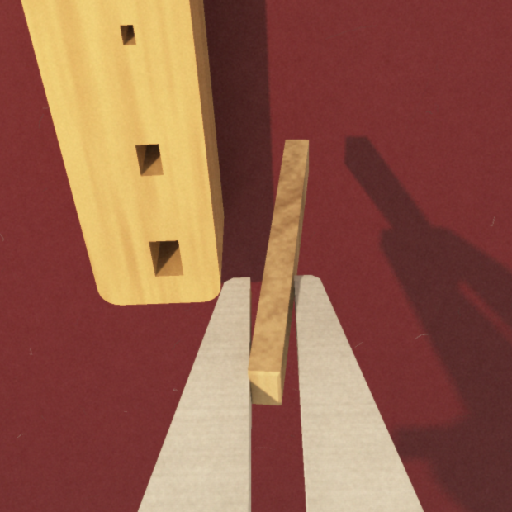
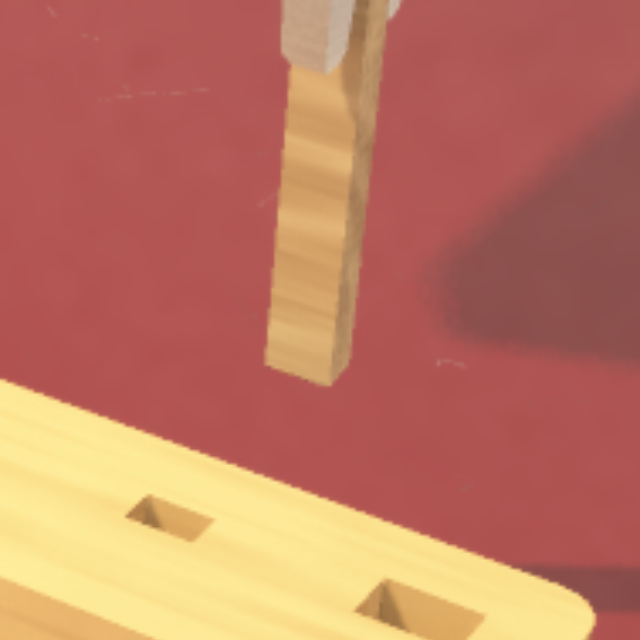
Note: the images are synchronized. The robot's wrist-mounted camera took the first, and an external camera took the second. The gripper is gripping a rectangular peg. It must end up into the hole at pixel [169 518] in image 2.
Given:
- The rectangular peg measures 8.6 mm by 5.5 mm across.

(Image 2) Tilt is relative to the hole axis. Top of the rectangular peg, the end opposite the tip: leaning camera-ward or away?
Camera-ward
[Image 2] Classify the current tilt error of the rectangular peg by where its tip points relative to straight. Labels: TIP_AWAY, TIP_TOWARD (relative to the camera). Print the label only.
TIP_AWAY
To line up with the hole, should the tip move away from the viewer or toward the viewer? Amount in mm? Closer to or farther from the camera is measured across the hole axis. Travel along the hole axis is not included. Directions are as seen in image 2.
toward, 33 mm
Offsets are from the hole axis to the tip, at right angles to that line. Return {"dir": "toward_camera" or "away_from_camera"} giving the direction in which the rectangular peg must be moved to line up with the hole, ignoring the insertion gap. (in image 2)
{"dir": "toward_camera"}
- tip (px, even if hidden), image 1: (297, 154)
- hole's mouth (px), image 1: (149, 160)
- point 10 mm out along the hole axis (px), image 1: (145, 183)
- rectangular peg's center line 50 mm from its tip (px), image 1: (277, 294)
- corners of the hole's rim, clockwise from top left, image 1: (135, 144), (158, 143), (163, 175), (140, 176)
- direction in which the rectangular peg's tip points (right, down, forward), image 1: [0.13, -0.70, 0.71]
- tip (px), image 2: (306, 367)
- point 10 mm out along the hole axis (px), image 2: (178, 445)
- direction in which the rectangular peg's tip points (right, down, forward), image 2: [0.04, 0.73, 0.68]
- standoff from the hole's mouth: 2 mm
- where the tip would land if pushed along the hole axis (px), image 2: (305, 379)
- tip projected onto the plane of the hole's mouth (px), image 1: (297, 150)
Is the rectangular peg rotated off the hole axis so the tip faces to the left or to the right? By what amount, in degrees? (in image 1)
right, 7°
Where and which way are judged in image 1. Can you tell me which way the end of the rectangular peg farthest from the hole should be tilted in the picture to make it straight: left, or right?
Right
